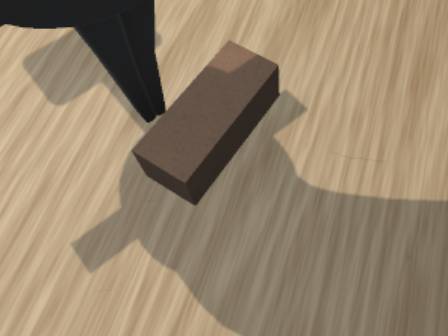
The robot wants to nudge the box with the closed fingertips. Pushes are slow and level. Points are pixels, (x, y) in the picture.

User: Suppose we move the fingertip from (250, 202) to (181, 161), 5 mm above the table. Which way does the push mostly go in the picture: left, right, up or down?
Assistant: left

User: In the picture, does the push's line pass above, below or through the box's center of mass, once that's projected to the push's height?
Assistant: Below it

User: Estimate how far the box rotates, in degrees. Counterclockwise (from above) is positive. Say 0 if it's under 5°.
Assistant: -33
